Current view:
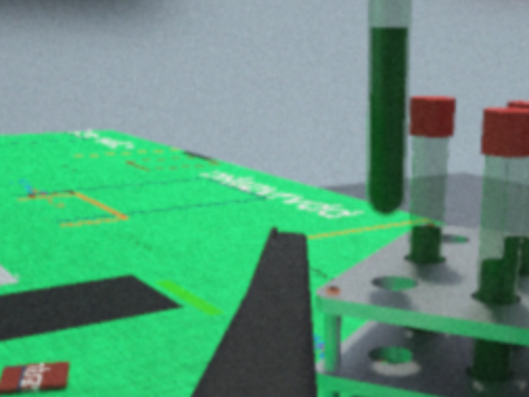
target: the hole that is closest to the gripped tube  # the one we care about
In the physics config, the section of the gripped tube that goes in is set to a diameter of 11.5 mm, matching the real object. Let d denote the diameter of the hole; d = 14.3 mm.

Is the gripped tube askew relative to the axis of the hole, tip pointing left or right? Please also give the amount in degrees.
1 degree right

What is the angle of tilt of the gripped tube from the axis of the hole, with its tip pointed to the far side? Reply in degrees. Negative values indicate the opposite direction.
0

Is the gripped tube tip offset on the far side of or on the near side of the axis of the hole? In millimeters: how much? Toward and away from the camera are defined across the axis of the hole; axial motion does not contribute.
1.6 mm to the near side

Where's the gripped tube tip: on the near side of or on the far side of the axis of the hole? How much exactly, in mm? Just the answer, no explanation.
1.6 mm to the near side

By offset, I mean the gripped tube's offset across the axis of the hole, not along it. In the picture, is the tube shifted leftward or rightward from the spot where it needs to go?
It's shifted leftward.

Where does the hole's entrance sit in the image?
[394, 282]

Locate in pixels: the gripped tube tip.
[385, 215]

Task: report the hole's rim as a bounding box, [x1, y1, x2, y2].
[370, 276, 417, 289]

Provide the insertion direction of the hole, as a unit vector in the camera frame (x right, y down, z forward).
[-0.02, 0.96, 0.27]

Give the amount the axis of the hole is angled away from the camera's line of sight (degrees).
73

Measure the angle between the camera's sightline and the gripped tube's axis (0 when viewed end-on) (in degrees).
78

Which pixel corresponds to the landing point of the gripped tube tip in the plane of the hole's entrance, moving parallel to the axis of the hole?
[383, 283]
